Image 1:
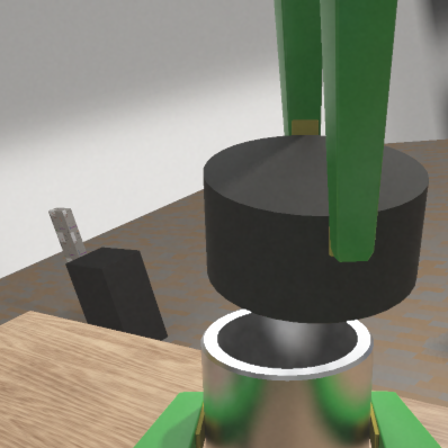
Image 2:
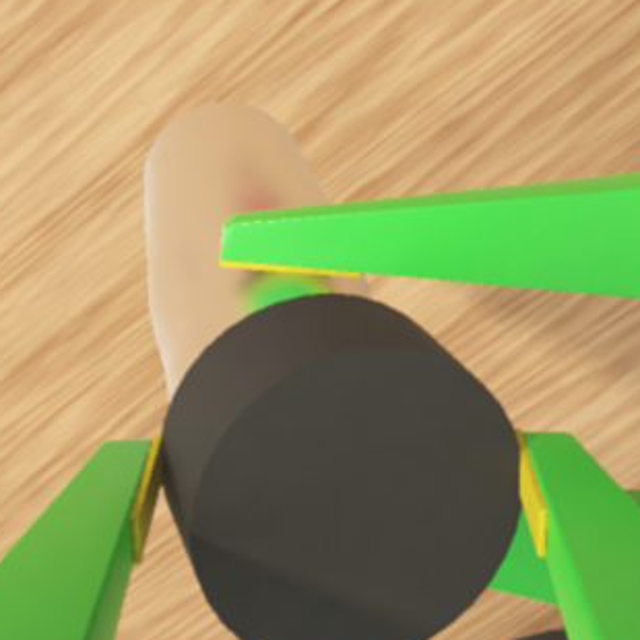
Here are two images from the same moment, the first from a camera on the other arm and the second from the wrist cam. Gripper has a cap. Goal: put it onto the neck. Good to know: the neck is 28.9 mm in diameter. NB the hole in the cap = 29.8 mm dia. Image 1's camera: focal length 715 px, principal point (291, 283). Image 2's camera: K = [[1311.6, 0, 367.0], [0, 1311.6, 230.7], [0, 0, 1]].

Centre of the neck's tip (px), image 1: (287, 335)
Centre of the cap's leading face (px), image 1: (311, 268)
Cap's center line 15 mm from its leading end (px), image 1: (315, 180)
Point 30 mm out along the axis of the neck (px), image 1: (287, 157)
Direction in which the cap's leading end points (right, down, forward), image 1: [-0.02, 0.87, 0.49]
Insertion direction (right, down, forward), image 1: [0.00, 0.93, 0.36]
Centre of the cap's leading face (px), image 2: (314, 441)
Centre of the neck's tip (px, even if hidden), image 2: (296, 428)
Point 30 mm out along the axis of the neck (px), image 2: (334, 560)
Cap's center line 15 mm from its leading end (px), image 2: (358, 505)
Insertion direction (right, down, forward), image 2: [-0.17, -0.27, 0.95]
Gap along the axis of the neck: 12.0 mm
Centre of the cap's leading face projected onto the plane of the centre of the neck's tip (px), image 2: (300, 396)
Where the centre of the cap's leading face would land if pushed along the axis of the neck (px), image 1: (310, 336)

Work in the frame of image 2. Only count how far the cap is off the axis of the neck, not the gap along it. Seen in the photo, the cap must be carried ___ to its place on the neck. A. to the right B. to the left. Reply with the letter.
B

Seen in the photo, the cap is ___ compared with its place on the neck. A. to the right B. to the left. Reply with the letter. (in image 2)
A

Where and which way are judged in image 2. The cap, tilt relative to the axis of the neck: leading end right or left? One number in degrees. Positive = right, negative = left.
-8

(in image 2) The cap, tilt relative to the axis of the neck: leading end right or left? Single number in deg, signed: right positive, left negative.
-8

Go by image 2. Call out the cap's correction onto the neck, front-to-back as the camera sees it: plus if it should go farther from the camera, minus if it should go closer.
+3.6 mm

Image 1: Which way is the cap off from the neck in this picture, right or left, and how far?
Right, 3.9 mm

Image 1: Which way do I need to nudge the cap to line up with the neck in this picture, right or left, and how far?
Left, 3.9 mm

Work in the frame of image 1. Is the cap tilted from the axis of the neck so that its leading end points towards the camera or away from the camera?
Away

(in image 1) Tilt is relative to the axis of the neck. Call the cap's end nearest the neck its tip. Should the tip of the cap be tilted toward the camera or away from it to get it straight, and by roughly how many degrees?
Toward the camera, 9°
